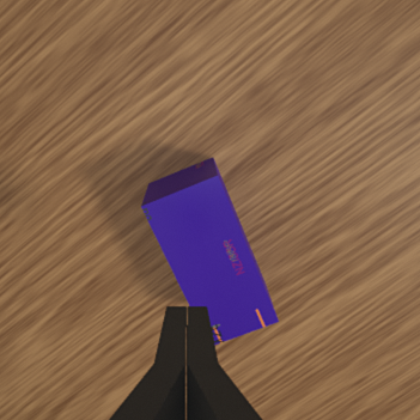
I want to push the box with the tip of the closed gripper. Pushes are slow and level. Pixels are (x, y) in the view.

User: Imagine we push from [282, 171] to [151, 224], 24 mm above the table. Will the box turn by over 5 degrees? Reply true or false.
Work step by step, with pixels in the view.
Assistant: In the view, it goes mostly left.
The center of mass is at [211, 250]. Projected to the push's height, it's at [212, 254].
The push's line passes above the center of mass.
Pushing left, above the center of mass, turns it counterclockwise.
Answer: true
